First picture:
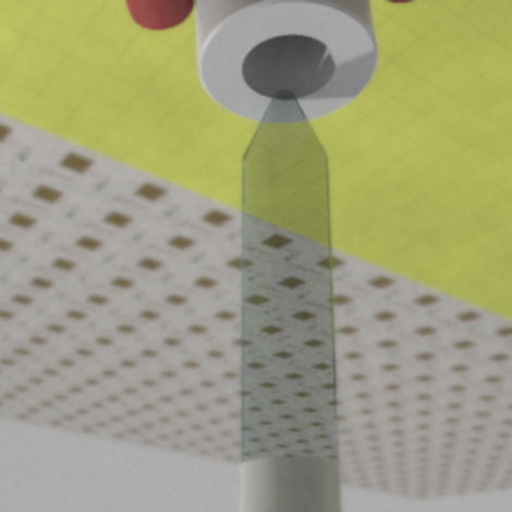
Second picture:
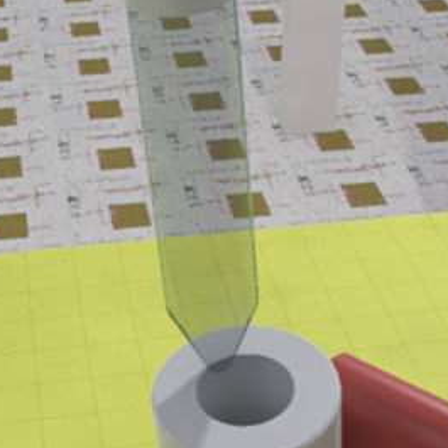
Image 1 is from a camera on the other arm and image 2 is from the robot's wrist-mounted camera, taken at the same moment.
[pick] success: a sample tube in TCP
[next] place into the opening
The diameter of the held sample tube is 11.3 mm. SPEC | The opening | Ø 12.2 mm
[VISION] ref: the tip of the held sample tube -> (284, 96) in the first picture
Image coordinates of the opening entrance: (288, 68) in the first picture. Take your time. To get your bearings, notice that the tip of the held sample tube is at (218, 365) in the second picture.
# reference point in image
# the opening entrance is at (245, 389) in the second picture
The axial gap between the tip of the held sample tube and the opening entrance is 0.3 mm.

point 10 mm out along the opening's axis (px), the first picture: (295, 132)
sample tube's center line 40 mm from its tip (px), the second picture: (189, 78)
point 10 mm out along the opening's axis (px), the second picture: (240, 330)
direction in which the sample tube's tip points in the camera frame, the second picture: [0.09, 0.81, 0.58]
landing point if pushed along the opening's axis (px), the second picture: (219, 367)
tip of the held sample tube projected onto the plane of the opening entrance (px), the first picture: (283, 94)
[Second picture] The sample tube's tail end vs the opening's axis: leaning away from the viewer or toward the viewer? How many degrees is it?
away, 5°
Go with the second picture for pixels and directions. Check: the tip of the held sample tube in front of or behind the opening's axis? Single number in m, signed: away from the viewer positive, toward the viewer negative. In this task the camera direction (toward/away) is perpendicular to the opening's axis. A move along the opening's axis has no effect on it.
+0.0041
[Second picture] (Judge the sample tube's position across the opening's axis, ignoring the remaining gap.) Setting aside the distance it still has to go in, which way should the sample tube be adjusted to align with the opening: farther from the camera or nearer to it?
Nearer
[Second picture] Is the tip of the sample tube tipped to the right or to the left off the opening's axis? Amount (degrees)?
0°
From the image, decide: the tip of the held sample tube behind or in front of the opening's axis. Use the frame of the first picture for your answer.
behind
